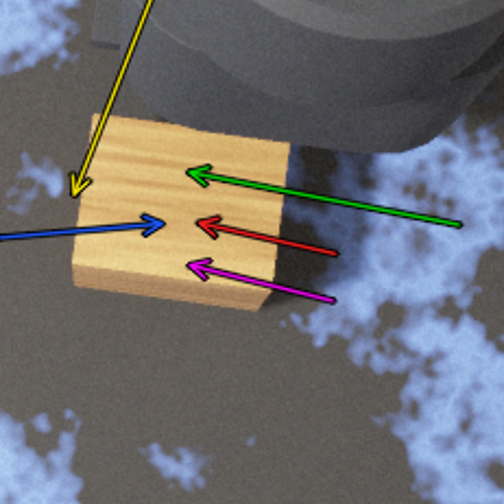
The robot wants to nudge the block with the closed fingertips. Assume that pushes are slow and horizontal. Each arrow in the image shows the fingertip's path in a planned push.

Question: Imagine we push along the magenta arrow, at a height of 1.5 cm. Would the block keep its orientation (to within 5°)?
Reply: No
